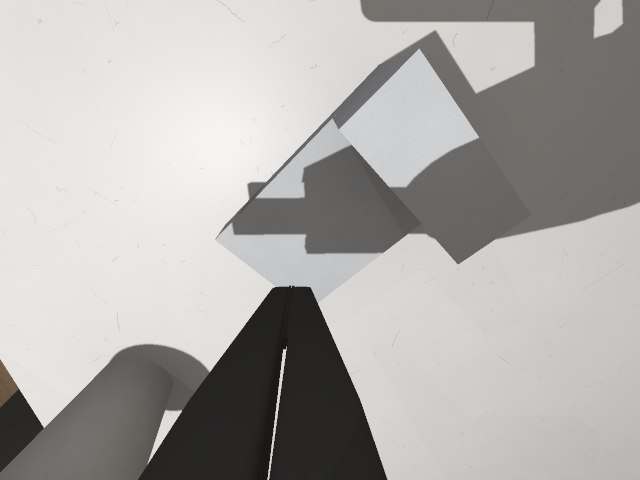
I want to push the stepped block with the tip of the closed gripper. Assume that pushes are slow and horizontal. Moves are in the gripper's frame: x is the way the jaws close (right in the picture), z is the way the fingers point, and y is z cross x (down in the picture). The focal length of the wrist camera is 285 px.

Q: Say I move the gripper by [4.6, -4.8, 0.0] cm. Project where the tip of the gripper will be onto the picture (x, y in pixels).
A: [443, 156]

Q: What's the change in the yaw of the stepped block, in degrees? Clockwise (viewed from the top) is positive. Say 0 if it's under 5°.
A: 0
